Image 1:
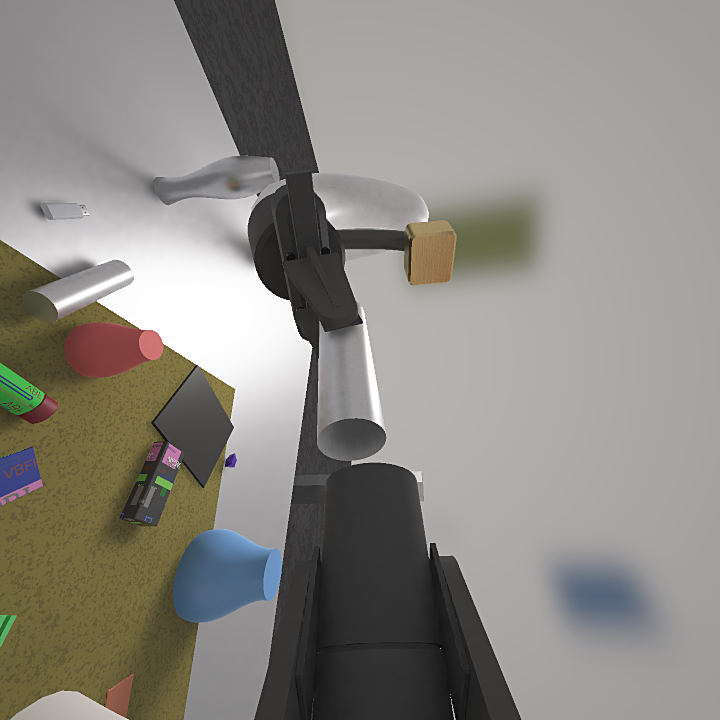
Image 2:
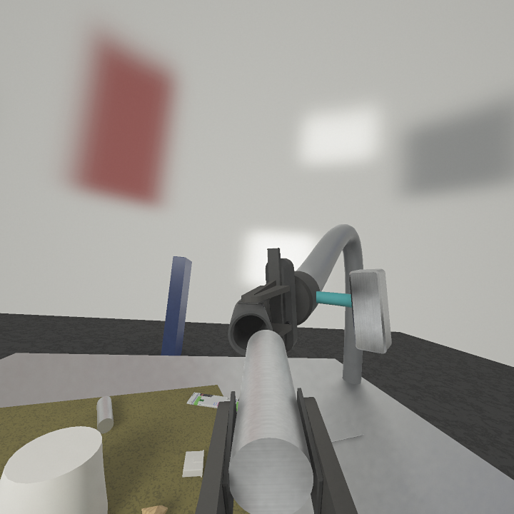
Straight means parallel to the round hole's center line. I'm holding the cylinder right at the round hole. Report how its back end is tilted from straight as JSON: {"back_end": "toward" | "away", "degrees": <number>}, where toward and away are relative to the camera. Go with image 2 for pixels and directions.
{"back_end": "away", "degrees": 3}
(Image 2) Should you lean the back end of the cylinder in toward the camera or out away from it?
toward
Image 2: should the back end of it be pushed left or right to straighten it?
right
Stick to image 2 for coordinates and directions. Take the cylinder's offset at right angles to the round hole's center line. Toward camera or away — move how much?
6.4 mm toward the camera.
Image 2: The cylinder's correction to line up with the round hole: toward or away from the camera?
Toward
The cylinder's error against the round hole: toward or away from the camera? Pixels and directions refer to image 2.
Away
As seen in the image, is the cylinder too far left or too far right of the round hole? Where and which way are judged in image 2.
Too far right
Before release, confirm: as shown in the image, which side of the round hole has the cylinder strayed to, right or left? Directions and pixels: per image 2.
Right
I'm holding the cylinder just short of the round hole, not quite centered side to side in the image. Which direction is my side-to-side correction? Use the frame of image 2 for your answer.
Leftward.
